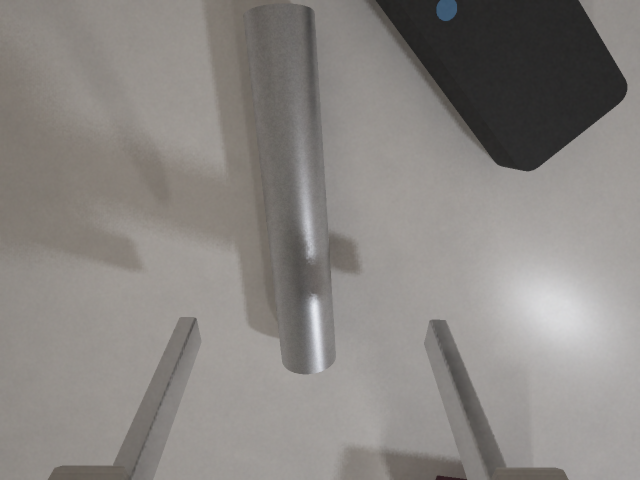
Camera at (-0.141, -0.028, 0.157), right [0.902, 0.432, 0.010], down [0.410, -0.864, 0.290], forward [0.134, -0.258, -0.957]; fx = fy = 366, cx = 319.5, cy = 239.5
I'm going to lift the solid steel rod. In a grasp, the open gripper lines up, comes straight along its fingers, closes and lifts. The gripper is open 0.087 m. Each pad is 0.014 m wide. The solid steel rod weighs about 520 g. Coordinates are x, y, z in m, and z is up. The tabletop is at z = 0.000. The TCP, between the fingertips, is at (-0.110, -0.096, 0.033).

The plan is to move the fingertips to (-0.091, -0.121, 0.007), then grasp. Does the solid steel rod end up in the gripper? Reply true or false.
false

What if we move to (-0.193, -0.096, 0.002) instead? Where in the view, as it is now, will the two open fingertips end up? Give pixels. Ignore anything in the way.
(40, 220) and (242, 223)

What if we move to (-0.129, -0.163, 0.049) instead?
(78, 474) and (307, 475)
